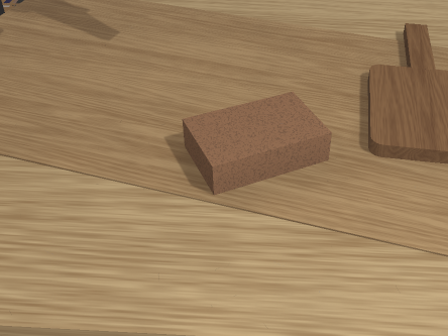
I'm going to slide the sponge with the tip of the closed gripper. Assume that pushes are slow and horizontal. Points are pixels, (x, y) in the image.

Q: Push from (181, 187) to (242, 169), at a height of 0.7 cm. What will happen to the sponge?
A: It slides, and turns counterclockwise by about 15° (seen from above).
